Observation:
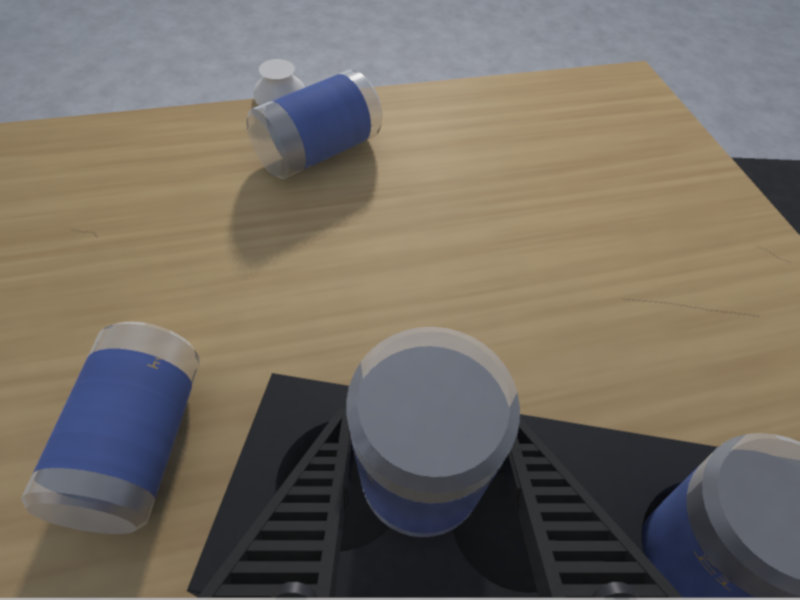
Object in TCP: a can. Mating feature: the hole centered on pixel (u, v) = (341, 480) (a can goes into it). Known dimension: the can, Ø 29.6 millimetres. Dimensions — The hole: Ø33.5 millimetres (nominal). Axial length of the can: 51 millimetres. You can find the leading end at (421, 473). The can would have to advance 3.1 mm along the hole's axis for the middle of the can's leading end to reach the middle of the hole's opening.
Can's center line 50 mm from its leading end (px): (433, 401)
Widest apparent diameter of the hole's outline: 138 px
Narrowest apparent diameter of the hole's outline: 127 px
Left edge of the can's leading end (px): (370, 484)
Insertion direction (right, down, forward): [0.04, 0.61, 0.79]
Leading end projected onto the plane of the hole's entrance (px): (421, 478)
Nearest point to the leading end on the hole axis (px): (340, 476)
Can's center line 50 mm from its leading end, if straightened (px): (418, 369)
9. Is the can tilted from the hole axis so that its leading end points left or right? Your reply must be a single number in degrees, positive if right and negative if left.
-1
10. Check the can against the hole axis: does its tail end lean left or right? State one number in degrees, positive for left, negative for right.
-1
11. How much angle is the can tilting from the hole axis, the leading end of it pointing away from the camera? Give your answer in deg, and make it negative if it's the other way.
7
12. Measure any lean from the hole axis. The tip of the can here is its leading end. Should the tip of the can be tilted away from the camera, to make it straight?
No
